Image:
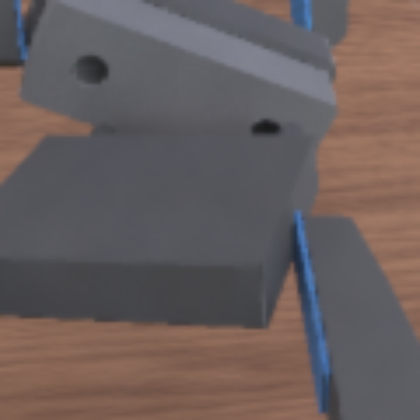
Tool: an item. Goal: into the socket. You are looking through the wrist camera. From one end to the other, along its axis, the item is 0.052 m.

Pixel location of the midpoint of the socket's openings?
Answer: (179, 103)

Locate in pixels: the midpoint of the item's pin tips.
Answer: (196, 134)

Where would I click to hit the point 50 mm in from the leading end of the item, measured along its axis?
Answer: (102, 283)

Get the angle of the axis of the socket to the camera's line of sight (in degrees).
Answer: 30°

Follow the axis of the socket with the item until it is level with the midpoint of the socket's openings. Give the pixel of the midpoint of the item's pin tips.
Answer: (195, 119)

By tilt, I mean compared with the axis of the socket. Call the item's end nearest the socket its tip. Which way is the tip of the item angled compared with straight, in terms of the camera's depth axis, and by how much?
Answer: Away from the camera, 10°

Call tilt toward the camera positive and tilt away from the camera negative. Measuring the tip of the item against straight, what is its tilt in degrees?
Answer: -10°

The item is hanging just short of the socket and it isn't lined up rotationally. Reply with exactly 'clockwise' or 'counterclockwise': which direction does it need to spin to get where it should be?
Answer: clockwise

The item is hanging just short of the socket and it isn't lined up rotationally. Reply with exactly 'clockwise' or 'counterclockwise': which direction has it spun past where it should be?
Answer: counterclockwise

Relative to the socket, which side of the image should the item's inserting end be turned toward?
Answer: Left

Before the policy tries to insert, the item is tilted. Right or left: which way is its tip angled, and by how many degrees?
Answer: Right, 16 degrees

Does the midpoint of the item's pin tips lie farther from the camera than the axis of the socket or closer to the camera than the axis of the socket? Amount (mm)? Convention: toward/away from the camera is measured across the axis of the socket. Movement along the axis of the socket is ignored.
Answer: Farther, 3.3 mm

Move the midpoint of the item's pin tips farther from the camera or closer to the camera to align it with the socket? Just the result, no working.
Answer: Closer

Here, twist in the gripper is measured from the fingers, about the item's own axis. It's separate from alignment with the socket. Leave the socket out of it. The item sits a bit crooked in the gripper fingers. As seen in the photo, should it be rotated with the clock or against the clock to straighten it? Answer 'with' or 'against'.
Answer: with

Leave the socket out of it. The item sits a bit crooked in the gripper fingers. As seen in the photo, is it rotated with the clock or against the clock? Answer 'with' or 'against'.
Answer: against
